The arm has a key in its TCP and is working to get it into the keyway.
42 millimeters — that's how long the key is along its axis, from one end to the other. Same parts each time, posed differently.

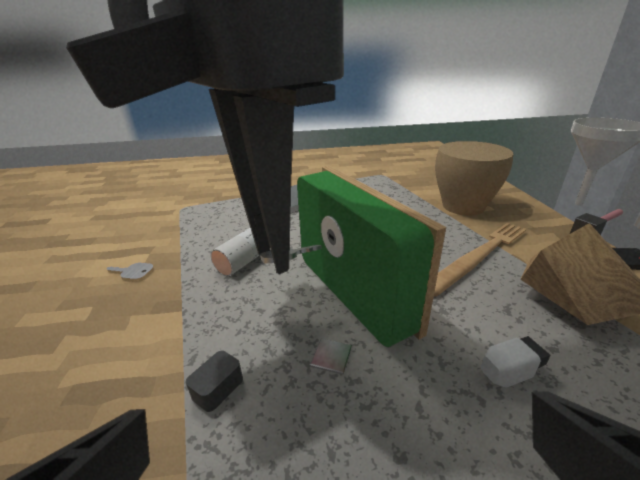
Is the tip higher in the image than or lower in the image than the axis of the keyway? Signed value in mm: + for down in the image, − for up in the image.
+4.2
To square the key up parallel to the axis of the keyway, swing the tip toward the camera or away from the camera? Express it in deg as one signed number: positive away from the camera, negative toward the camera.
+6.3
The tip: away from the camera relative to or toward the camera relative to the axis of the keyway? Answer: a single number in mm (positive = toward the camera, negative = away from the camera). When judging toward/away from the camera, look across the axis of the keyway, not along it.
-1.6
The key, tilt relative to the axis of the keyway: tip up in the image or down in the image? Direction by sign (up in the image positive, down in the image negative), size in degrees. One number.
-6.2

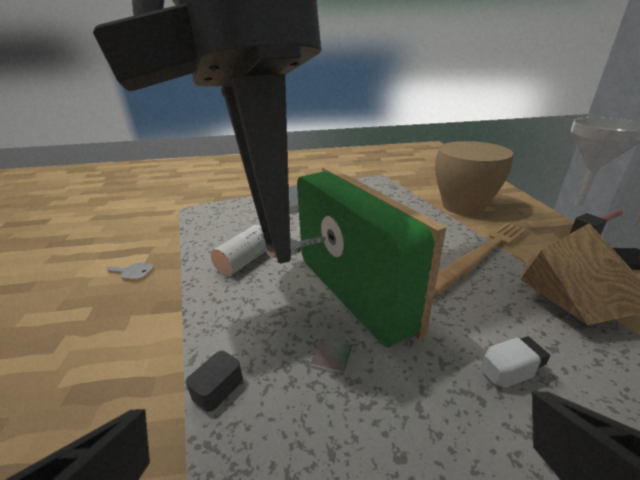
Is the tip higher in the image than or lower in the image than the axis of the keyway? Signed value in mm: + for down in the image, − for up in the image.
-0.6
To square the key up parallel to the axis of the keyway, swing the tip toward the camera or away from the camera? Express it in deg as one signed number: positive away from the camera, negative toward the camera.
+4.6
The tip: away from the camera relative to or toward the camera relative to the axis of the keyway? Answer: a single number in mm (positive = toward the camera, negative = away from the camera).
-1.7
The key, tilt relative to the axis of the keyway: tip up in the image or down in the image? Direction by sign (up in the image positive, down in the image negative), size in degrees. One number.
-3.8
